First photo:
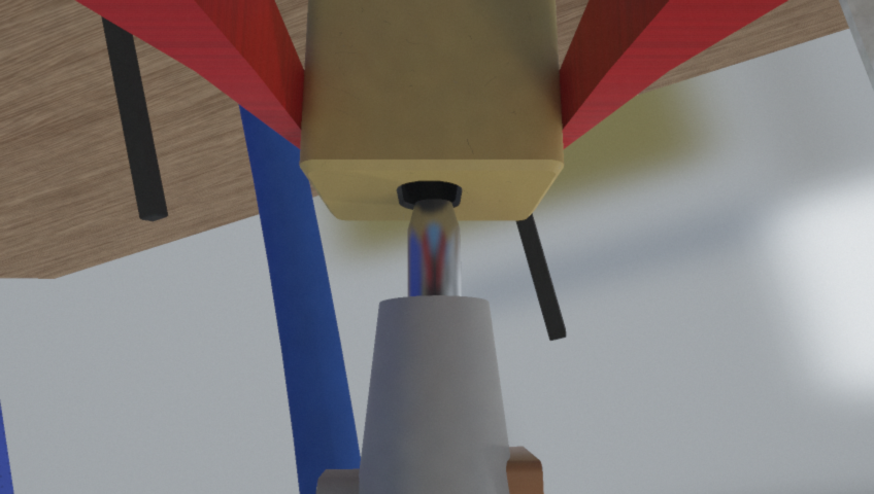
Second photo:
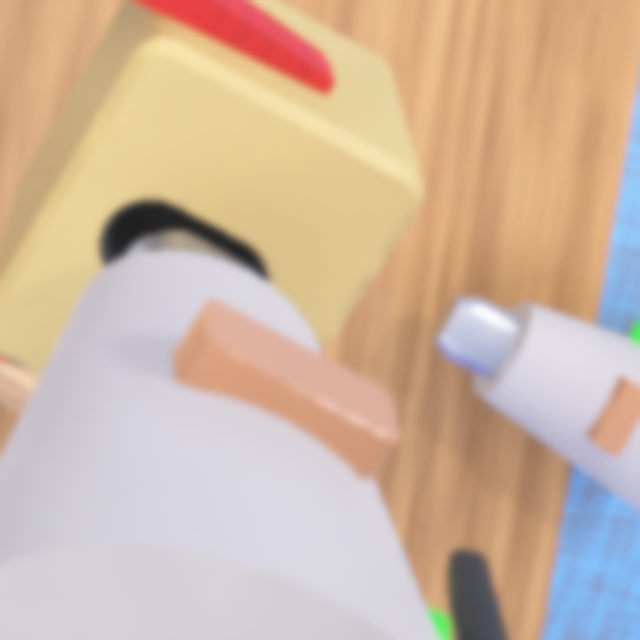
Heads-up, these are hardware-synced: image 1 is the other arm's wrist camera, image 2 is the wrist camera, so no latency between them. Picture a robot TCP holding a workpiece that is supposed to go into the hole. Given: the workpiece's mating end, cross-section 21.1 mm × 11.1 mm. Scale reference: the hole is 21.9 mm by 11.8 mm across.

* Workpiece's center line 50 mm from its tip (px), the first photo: (435, 447)
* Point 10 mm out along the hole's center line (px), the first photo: (429, 242)
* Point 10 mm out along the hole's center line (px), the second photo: (182, 298)
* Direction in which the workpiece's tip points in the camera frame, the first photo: [-0.01, -0.98, 0.21]
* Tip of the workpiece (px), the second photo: (199, 272)
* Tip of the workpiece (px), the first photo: (433, 208)
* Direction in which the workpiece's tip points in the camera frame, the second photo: [0.00, -0.33, 0.94]
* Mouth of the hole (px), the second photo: (184, 263)
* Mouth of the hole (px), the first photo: (429, 197)
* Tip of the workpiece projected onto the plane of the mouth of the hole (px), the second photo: (199, 265)
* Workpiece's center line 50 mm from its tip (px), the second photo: (199, 481)

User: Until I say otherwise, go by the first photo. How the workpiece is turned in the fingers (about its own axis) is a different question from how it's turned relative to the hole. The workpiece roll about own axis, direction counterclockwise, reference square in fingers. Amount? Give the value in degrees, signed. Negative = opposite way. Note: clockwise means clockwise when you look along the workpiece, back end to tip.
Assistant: -31
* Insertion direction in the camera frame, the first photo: [0.00, -0.98, 0.22]
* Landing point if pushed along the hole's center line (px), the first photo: (433, 199)

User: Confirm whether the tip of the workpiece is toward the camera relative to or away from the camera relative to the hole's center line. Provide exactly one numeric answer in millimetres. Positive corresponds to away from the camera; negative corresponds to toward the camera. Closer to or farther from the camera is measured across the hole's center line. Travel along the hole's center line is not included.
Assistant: 1.9

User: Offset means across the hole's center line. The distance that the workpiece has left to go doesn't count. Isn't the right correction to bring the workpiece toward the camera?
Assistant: Yes
